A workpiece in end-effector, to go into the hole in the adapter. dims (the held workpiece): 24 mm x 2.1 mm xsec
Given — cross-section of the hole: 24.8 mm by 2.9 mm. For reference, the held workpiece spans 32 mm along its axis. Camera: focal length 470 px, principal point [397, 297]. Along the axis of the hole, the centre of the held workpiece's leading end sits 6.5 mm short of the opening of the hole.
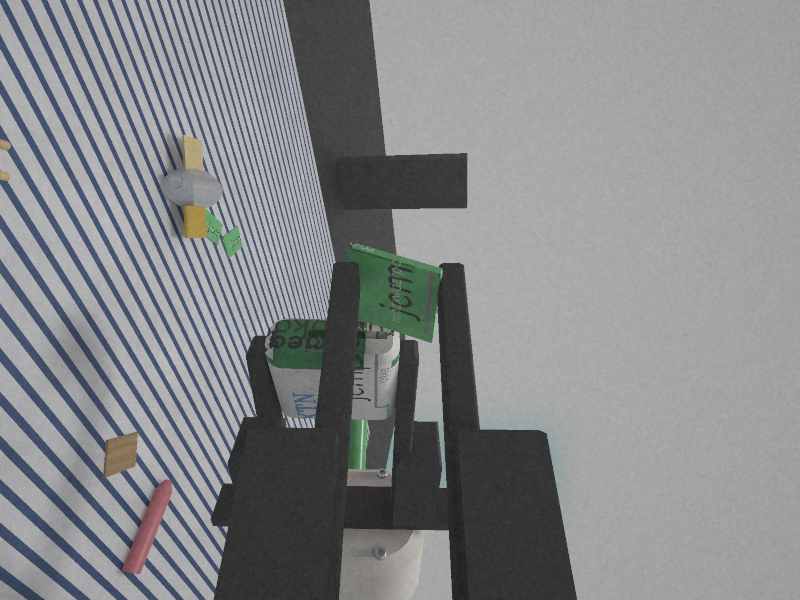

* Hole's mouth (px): [347, 334]
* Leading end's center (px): [394, 328]
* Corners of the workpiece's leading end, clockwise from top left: [359, 313], [434, 337], [432, 343], [356, 319]
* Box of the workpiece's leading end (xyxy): [356, 313, 434, 343]
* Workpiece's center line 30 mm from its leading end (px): [394, 262]
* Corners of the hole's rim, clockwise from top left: [307, 329], [387, 331], [387, 339], [306, 336]
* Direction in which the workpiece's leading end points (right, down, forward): [0.00, 0.59, 0.81]
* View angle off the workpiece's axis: 32°
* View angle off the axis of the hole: 38°
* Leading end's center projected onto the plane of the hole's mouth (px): [394, 341]
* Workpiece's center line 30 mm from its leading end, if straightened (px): [399, 254]
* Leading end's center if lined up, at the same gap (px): [346, 321]
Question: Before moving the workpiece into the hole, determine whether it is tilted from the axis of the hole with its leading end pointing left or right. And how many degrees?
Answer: Right, 2°
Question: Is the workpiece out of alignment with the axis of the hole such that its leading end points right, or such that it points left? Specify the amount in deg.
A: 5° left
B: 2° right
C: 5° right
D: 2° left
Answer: B
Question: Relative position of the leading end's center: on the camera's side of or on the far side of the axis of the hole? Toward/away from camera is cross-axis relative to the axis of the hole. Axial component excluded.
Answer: Camera's side
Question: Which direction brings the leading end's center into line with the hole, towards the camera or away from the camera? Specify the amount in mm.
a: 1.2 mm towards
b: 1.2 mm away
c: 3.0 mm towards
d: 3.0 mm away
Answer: d
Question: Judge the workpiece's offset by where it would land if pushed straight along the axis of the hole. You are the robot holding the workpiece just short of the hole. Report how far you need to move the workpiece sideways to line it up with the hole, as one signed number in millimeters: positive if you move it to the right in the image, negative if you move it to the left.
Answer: -14.4 mm
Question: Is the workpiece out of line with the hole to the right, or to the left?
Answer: right
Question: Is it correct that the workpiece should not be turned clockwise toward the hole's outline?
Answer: Yes
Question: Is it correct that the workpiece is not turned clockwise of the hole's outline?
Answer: No
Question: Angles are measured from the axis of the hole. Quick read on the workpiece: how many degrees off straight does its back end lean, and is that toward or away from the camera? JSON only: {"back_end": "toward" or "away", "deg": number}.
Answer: {"back_end": "toward", "deg": 6}
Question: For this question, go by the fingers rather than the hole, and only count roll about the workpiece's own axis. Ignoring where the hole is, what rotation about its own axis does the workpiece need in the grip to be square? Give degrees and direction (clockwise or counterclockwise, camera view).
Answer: 20° counterclockwise
